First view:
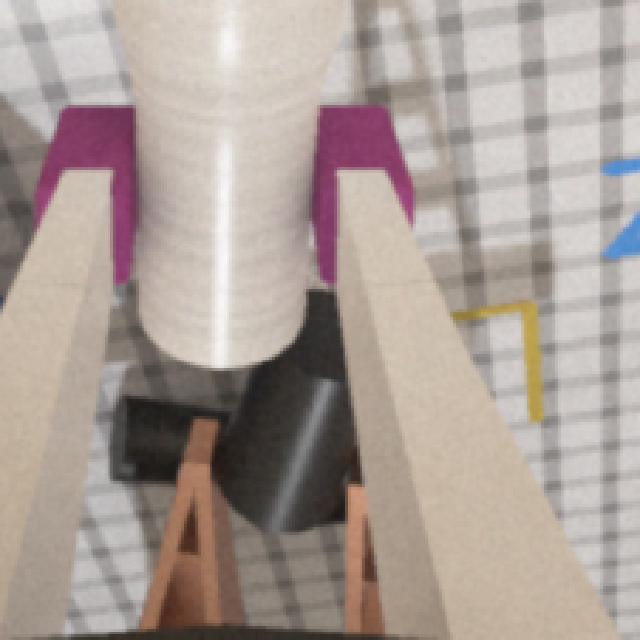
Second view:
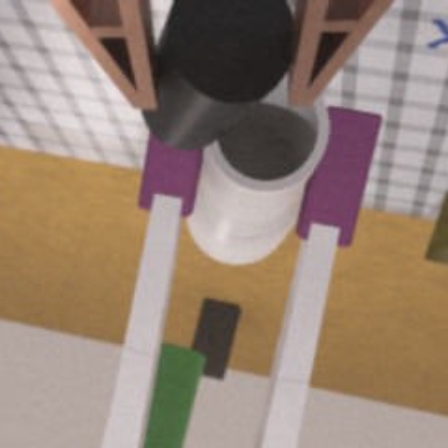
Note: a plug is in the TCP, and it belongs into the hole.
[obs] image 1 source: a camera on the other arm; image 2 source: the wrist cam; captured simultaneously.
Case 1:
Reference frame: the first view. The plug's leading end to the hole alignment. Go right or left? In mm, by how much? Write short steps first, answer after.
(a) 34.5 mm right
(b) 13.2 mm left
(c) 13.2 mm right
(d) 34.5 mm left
Tip at (330,334), hole at (221,305)
Gap along the axis ≈ 4.6 mm
Pushed straight in, it lands at (332,305)
Its miss has a component of 111.1 px right
Scale that way ≈ 8.44 px/mm
Offset = 111.1 / 8.44 = 13.2 mm
Final answer: b

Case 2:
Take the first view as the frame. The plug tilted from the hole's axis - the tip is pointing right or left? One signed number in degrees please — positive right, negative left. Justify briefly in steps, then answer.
Tip at (330,334)
20 mm back along its center line: (289,442)
If it were straight, that would be at (321,450)
The difference has a component of 32.1 px left
At about 7.85 px/mm, that's 32.1 / 7.85 = 4.1 mm
Its back end leans asin(4.1 / 20) = 12° that way, so its tip points right
Final answer: 12

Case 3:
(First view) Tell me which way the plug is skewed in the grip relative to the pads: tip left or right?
right

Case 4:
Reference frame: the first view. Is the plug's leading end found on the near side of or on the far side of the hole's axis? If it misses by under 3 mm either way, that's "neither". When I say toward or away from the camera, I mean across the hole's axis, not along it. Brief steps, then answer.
The first view: tip at (330,334), hole at (221,305)
The second view: tip at (186,102), hole at (267,128)
Let g be the gap along the axis, d the offset away from the first view's camera, and s the offset to the right in the first view
s ≈ 13.2 mm
In the first view it looks 3.0 mm out along the axis: 0.72 g - 0.69 d + 0.04 s = 3.0
In the second view it looks -0.3 mm out along the axis: 0.28 g + 0.94 d - 0.21 s = -0.3
Solving: g = 4.6 mm, d = 1.3 mm
Final answer: neither

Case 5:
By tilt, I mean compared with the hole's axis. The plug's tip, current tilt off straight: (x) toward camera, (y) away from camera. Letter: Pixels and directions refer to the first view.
x
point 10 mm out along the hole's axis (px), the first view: (220,366)
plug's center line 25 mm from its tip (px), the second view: (228,40)
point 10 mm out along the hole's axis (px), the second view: (274,109)
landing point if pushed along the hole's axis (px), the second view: (186,111)

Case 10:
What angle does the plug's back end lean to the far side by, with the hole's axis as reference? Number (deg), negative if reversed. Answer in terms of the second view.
2

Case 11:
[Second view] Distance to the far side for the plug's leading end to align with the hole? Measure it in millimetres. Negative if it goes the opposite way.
-0.5
